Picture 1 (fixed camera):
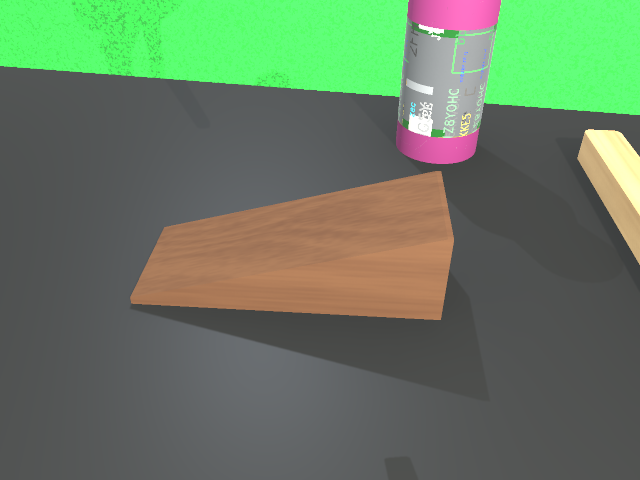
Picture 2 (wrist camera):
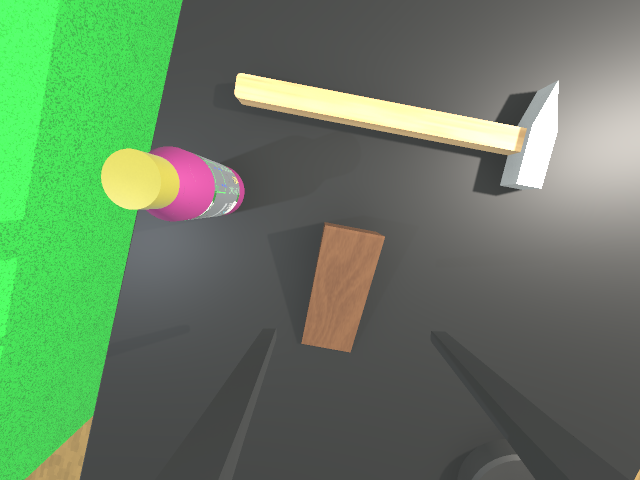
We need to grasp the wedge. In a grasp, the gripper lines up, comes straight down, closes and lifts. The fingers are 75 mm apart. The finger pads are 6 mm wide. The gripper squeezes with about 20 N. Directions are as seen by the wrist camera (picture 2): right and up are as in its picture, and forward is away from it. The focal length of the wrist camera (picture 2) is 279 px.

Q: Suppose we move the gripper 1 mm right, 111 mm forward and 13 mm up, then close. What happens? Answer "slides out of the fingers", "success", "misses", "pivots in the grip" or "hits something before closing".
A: success

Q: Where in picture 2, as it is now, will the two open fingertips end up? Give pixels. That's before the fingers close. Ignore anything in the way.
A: [297, 275] and [382, 277]

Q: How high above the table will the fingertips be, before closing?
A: 7 mm

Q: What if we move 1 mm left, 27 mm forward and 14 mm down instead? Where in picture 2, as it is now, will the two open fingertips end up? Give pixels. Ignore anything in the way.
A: [281, 340] and [410, 342]

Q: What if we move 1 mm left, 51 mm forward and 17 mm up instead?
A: [286, 281] and [399, 283]
